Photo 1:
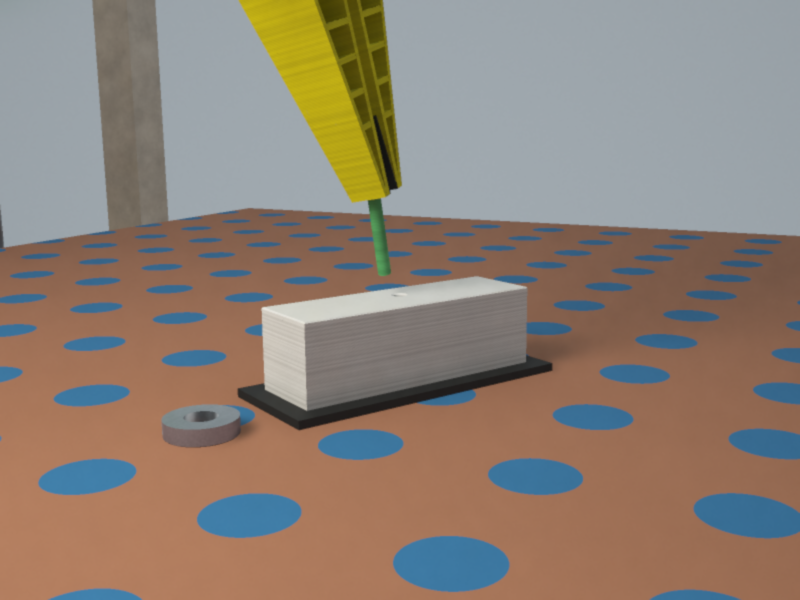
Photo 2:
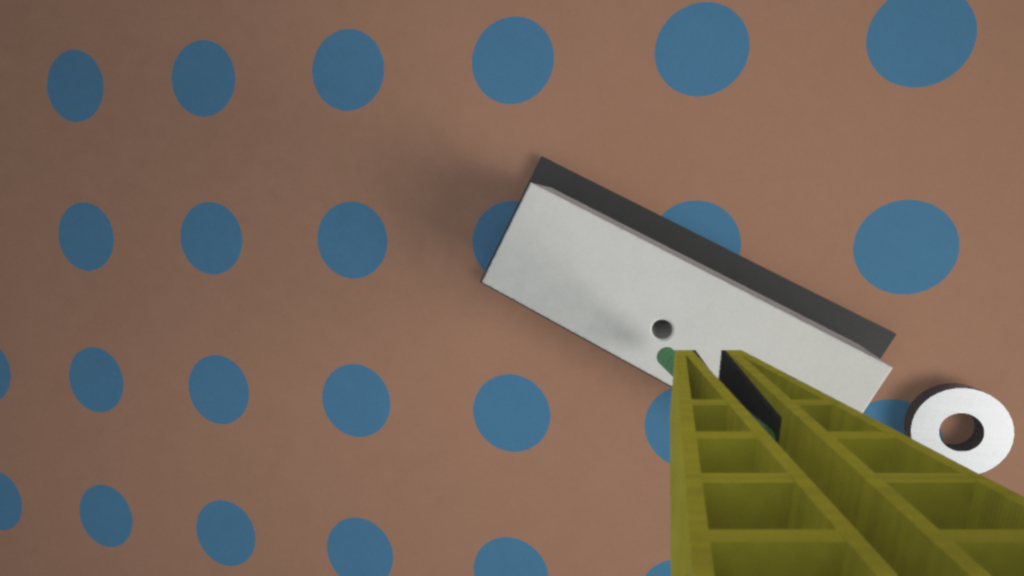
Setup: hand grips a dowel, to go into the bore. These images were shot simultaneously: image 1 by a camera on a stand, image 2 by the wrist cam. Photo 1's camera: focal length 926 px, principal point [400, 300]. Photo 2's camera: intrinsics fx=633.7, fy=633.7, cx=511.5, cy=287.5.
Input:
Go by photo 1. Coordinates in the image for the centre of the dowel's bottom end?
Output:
[384, 273]
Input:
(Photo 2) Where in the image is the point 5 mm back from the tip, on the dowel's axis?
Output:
[671, 361]
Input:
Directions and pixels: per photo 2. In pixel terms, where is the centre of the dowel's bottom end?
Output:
[666, 356]
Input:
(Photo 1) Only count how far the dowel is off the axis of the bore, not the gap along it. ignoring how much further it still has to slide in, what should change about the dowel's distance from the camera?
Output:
make it closer
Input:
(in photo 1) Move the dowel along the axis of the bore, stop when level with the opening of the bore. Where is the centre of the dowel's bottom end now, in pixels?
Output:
[385, 294]
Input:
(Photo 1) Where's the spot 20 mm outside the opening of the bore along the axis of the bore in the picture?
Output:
[398, 243]
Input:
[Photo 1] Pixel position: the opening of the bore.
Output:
[399, 294]
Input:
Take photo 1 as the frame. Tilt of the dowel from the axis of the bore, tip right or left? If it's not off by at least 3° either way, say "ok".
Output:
right
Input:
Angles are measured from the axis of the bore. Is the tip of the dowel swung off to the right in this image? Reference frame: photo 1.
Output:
Yes.
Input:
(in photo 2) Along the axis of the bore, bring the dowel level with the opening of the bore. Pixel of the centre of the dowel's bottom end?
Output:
[666, 350]
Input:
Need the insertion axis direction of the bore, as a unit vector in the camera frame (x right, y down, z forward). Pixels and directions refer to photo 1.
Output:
[0.01, 0.98, 0.20]
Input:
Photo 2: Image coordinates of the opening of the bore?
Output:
[661, 329]
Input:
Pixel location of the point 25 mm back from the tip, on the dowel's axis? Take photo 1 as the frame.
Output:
[376, 211]
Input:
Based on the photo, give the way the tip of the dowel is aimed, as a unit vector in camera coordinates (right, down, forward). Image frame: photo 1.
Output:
[0.12, 0.91, 0.41]
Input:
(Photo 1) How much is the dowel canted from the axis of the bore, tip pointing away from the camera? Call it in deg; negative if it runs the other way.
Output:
12.4
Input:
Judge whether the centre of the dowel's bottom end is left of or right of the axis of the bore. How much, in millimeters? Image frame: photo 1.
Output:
left, 5.5 mm
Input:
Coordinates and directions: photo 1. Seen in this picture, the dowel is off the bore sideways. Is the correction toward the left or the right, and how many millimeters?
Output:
Toward the right, 5.5 mm
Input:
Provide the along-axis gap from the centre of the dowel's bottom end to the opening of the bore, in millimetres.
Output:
8.2 mm
